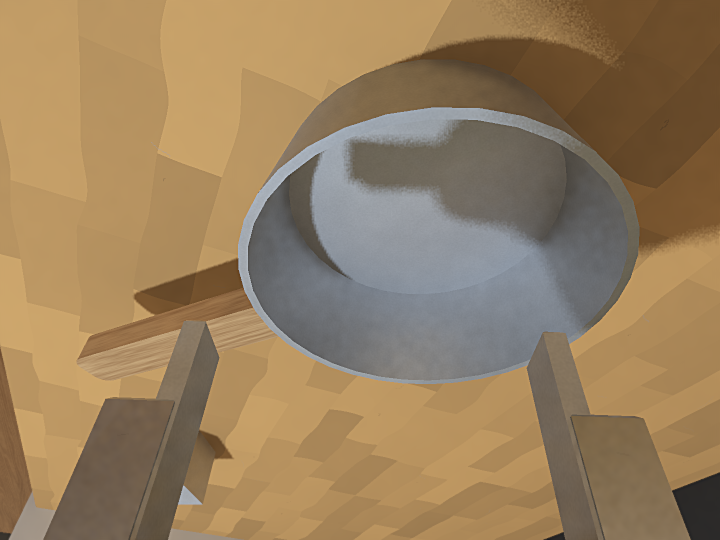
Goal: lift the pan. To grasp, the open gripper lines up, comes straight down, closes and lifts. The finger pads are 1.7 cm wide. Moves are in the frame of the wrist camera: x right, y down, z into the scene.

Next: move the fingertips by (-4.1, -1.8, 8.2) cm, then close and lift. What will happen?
It swings in the fingers, since they grip too far from its center of mass.

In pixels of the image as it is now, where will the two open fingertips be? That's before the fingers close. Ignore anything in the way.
(175, 270) and (370, 276)
